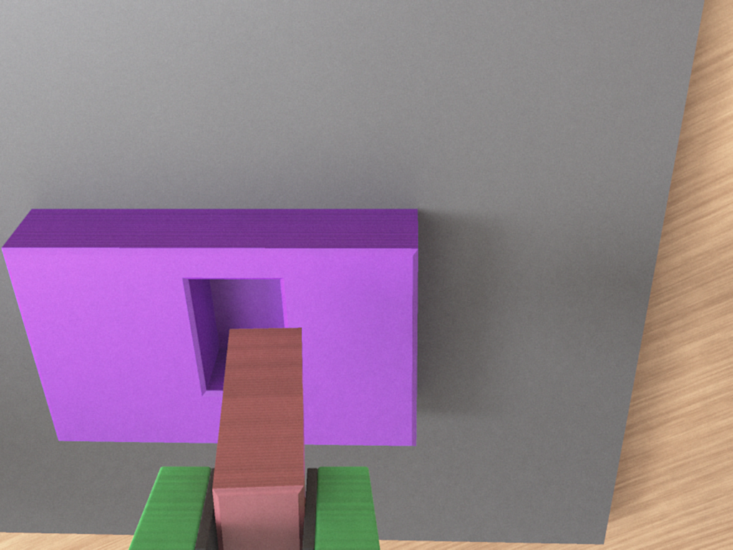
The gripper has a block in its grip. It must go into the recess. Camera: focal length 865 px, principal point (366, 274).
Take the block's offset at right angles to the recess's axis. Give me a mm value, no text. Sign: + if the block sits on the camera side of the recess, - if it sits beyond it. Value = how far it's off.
20.0

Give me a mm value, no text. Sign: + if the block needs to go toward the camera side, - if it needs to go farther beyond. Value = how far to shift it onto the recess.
-20.0

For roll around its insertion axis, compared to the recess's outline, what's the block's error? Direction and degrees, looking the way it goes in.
Clockwise 3°

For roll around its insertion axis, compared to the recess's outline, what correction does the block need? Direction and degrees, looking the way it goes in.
Counterclockwise 3°

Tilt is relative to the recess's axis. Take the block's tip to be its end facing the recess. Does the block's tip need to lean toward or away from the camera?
It needs to lean toward the camera.

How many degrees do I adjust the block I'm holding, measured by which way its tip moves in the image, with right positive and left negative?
6°

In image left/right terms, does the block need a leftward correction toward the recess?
Yes

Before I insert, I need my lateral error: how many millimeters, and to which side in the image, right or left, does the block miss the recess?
7.4 mm, right
